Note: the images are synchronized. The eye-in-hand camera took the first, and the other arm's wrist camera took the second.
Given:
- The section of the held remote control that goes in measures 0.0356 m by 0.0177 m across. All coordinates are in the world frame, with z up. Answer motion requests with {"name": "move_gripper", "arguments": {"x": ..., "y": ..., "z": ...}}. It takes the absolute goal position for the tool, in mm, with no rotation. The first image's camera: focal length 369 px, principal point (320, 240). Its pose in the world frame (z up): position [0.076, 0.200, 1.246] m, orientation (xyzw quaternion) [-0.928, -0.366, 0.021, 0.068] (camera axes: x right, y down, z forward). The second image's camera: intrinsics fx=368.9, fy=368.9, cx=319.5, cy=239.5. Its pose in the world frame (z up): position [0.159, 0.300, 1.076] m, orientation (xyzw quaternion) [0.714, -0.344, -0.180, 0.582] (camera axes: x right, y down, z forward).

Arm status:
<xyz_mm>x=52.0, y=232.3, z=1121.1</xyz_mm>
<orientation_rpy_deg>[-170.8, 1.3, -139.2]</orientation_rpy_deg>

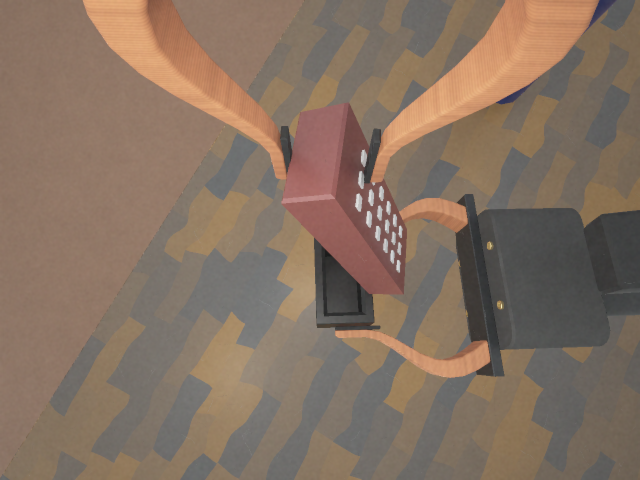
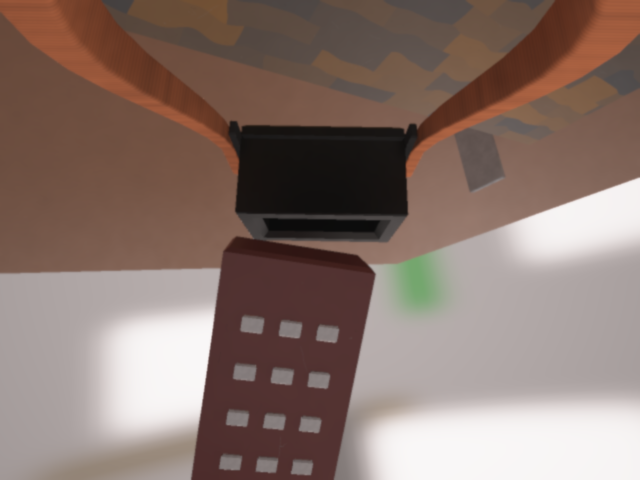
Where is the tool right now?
x=52.0, y=232.3, z=1121.1
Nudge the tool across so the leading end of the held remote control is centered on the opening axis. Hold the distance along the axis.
{"name": "move_gripper", "arguments": {"x": 38.9, "y": 212.0, "z": 1121.7}}
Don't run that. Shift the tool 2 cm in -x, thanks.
{"name": "move_gripper", "arguments": {"x": 32.0, "y": 232.3, "z": 1121.1}}
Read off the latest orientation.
[-170.8, 1.3, -139.2]
